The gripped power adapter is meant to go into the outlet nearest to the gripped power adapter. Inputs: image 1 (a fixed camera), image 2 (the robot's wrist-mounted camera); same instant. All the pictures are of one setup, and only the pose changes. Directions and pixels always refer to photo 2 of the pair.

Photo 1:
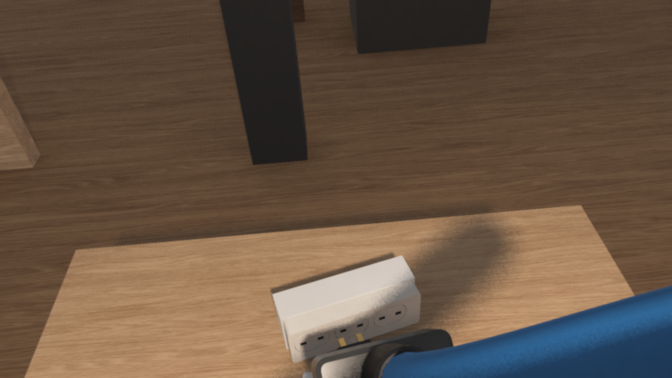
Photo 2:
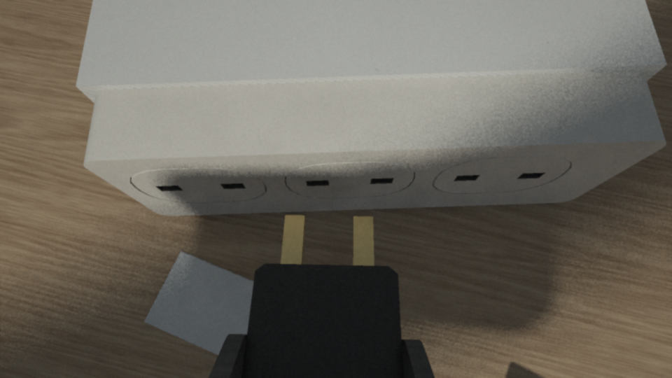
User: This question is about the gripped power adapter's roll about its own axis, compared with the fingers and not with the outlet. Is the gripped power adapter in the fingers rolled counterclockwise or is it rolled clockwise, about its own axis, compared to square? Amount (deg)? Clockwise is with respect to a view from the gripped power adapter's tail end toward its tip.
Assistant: 2° counterclockwise
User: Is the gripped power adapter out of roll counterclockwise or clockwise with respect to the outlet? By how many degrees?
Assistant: 1° clockwise
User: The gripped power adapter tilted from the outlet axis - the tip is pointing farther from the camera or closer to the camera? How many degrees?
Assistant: 11° farther
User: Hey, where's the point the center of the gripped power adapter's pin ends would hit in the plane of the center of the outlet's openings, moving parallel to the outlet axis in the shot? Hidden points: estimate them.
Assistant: (328, 179)

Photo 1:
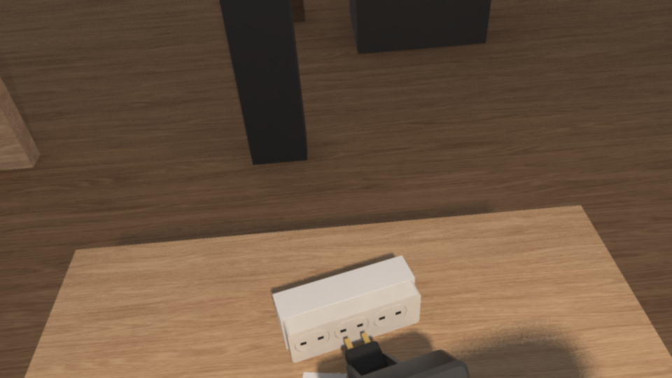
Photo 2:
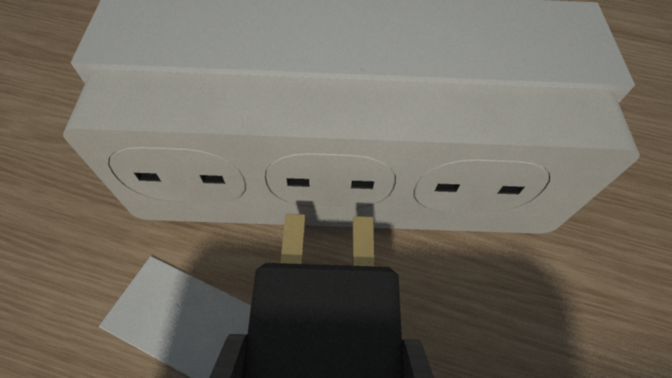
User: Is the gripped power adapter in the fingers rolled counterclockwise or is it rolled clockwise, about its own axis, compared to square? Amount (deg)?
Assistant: 0°
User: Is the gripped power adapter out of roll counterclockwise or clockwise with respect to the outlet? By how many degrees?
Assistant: 0°
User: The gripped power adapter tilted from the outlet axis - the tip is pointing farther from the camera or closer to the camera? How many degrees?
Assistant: 0°
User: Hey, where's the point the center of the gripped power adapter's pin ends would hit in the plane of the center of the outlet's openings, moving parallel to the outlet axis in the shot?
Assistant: (330, 183)

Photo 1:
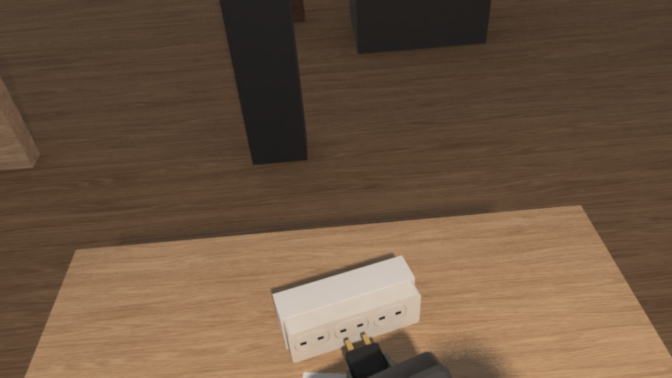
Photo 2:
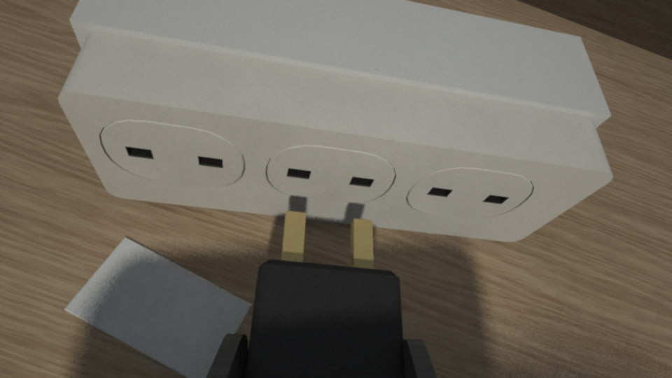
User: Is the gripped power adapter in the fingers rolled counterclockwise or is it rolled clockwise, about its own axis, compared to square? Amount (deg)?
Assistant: 10° clockwise
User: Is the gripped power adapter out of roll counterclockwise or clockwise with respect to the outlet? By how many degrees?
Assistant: 0°
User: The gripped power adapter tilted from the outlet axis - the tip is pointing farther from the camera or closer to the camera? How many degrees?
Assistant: 0°
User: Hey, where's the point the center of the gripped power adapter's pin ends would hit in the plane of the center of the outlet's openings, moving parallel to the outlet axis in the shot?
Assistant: (330, 178)
